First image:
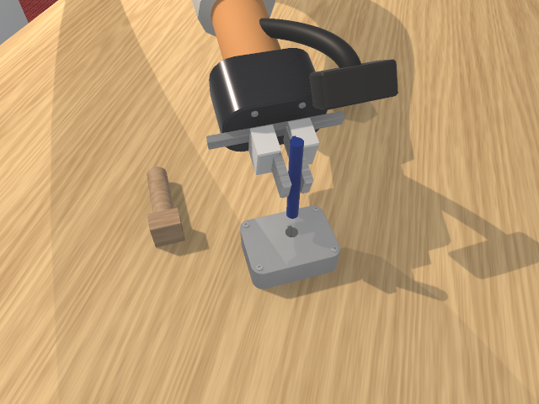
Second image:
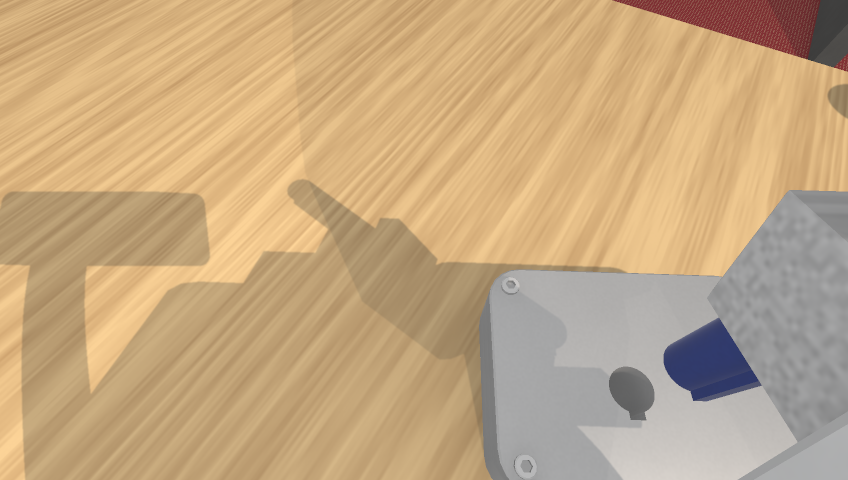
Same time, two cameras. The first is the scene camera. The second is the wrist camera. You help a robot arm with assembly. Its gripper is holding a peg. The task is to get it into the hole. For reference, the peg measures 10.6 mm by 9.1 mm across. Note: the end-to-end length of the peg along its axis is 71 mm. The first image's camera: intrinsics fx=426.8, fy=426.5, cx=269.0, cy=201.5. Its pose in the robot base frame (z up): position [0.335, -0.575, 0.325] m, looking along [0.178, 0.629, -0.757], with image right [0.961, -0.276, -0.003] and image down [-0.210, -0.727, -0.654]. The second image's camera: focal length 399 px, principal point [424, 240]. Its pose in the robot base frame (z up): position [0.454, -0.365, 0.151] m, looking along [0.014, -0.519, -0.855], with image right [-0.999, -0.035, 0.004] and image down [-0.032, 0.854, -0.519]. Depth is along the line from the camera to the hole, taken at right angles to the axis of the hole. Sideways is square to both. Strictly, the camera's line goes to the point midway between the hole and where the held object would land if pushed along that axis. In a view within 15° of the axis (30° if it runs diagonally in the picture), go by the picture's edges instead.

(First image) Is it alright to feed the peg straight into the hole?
Yes. It's lined up and straight, so guide it straight in.
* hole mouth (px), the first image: [291, 232]
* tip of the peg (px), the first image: [292, 214]
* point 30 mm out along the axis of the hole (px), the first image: [293, 207]
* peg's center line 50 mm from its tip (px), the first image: [295, 166]
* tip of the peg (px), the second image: [689, 366]
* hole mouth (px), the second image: [631, 389]
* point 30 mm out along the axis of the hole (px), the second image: [712, 353]
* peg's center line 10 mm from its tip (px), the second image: [724, 350]
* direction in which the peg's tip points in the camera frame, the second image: [0.00, 0.52, 0.85]
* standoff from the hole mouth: 22.5 mm
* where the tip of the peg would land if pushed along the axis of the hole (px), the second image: [633, 390]
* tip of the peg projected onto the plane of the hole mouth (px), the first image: [291, 232]
